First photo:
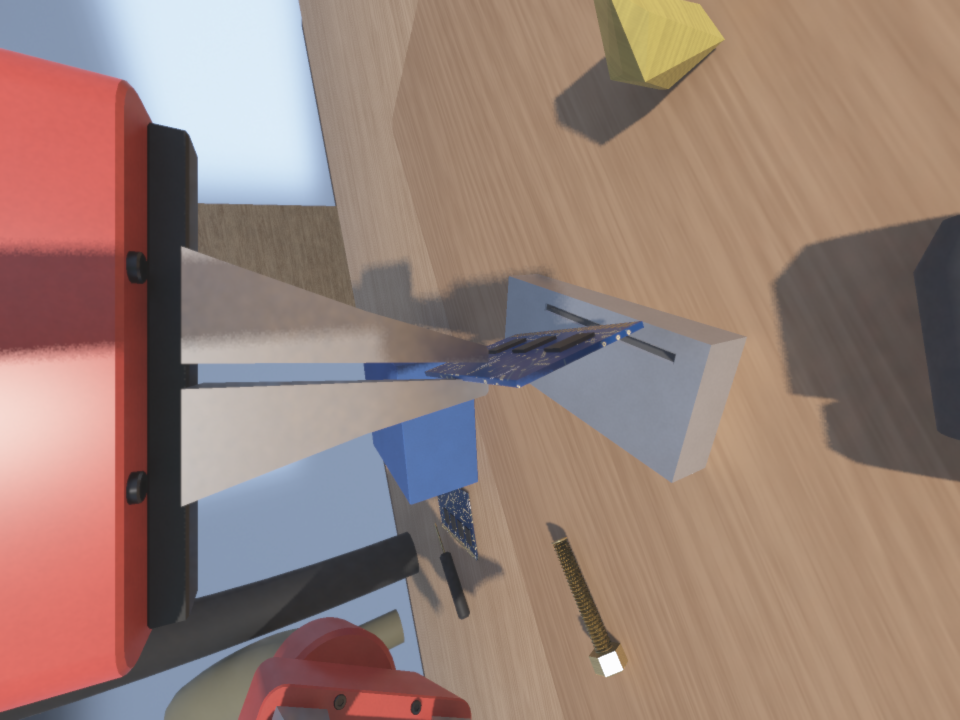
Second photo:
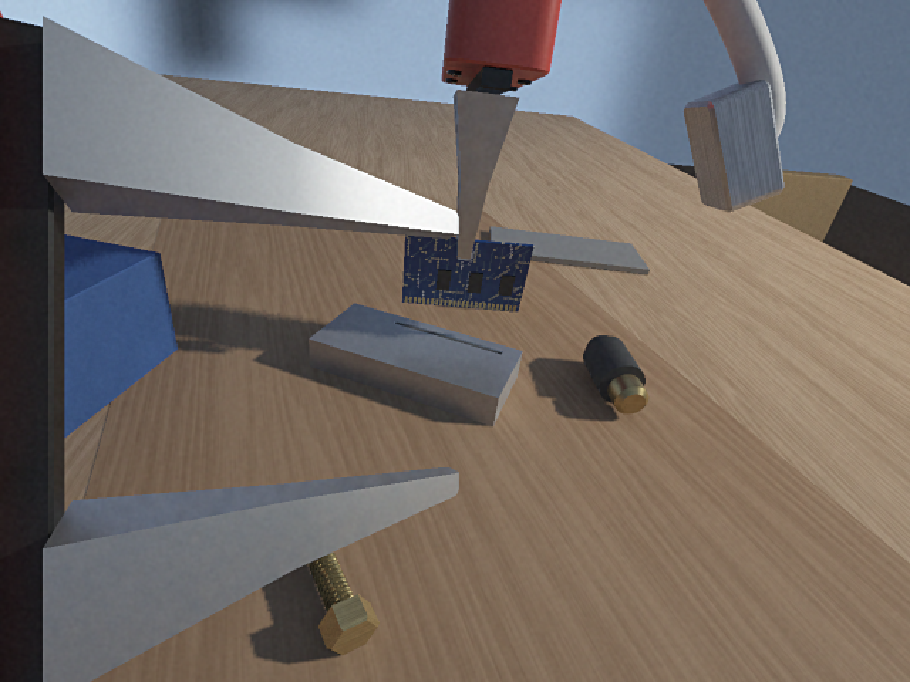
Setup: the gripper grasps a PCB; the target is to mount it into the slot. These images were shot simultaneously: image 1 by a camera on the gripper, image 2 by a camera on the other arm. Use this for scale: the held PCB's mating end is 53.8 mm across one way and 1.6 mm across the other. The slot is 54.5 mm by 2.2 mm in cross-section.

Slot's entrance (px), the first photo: [598, 328]
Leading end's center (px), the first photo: [566, 331]
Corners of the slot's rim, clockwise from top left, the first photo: [546, 304], [674, 354], [672, 362], [545, 310]
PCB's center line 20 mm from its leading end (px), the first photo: [511, 355]
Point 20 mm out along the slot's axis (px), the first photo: [548, 336]
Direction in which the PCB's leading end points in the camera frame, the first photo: [0.84, -0.35, 0.42]
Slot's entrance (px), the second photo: [447, 336]
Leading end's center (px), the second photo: [460, 306]
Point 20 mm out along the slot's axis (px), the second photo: [451, 299]
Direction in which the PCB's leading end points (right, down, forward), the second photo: [-0.09, 0.73, 0.68]
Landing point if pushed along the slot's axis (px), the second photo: [456, 336]
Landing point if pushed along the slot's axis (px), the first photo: [608, 324]
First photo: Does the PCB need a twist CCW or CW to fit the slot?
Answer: It needs a 21° twist CW.
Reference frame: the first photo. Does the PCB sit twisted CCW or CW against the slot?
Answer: It sits twisted 21° CCW.
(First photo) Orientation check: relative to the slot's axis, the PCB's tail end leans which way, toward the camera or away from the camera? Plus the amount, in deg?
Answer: 1° away
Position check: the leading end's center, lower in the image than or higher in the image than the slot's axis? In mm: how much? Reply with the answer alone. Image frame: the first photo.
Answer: 0.6 mm higher
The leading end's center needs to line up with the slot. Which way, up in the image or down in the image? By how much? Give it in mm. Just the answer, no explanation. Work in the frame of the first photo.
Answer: 0.6 mm down
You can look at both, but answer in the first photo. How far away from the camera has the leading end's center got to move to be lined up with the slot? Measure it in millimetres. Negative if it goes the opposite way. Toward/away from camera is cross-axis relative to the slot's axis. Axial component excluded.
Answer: +4.4
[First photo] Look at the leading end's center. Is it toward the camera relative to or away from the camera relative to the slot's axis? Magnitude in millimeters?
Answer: 4.4 mm toward
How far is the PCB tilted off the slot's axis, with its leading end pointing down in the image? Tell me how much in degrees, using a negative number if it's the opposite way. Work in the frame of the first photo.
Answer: -12
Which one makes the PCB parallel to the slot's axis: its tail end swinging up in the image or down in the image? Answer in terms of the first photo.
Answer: Up
